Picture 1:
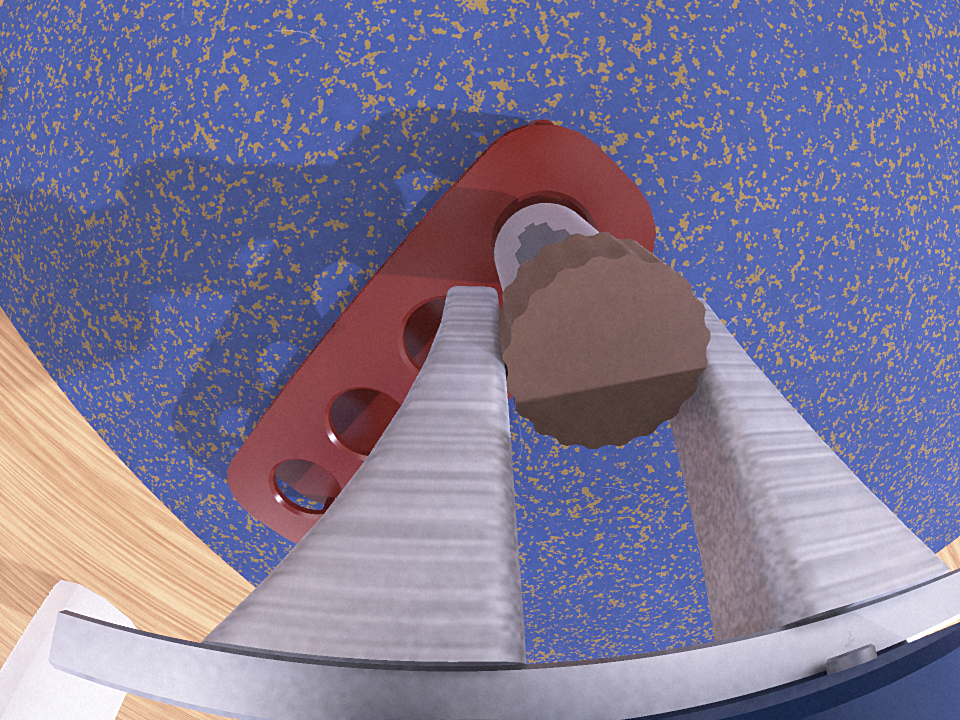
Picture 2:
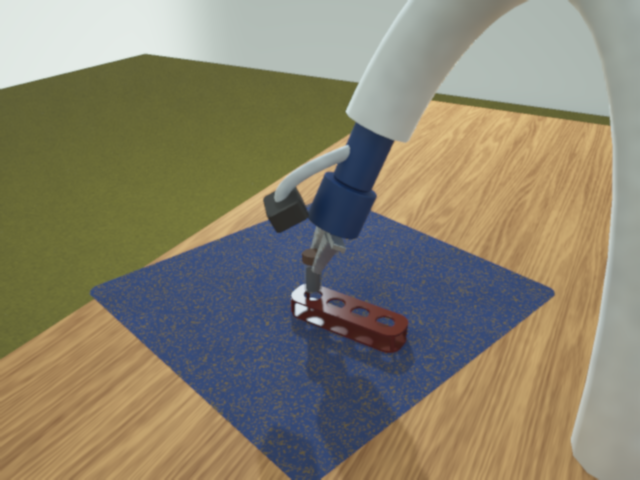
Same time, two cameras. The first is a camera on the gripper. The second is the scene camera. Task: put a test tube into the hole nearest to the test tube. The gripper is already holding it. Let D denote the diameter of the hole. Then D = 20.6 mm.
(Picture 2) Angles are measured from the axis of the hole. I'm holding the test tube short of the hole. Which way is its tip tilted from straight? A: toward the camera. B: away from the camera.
A
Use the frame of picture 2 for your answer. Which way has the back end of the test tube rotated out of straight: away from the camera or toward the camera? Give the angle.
Away from the camera, 5°
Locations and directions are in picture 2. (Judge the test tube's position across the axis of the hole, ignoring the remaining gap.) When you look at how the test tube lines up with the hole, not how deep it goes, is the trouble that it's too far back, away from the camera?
No
